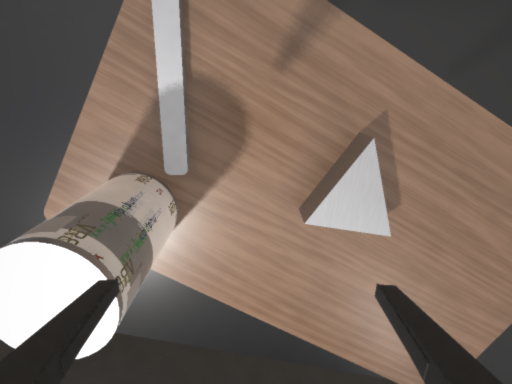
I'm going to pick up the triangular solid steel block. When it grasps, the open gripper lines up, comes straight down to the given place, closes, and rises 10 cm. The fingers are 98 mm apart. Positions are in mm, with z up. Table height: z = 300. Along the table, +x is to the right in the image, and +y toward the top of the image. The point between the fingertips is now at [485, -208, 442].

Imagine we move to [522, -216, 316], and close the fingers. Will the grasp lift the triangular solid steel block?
No

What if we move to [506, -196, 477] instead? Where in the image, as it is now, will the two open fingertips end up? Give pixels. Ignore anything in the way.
[138, 326] and [509, 332]

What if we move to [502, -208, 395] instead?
[188, 230] and [373, 234]

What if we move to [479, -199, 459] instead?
[75, 292] and [380, 298]

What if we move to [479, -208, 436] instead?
[110, 275] and [354, 280]

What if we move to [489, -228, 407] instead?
[160, 276] and [351, 280]

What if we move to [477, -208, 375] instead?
[153, 215] and [319, 219]

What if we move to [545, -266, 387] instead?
[268, 311] and [427, 313]
